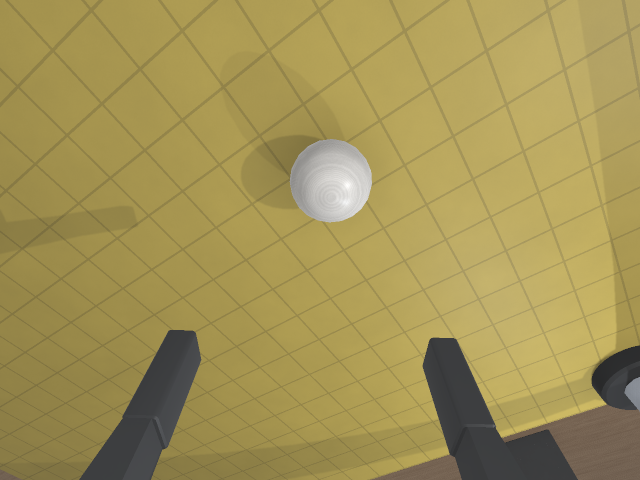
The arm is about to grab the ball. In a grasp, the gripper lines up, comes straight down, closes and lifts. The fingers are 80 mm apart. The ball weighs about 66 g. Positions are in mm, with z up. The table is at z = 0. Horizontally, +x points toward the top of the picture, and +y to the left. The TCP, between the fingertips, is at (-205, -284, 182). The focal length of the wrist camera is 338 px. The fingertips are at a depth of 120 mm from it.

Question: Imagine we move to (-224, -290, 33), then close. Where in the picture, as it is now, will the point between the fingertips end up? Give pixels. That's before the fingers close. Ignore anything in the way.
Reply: (325, 213)

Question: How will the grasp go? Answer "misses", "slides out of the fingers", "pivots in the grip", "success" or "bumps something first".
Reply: slides out of the fingers

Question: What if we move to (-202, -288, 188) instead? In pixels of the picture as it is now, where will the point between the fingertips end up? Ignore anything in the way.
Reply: (323, 354)

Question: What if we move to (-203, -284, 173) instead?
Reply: (313, 325)

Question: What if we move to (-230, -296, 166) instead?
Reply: (341, 361)

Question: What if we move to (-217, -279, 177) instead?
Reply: (298, 360)

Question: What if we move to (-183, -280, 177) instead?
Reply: (299, 290)

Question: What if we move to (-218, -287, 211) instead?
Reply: (320, 453)

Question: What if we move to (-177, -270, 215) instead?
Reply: (245, 371)

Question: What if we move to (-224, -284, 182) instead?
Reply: (313, 382)
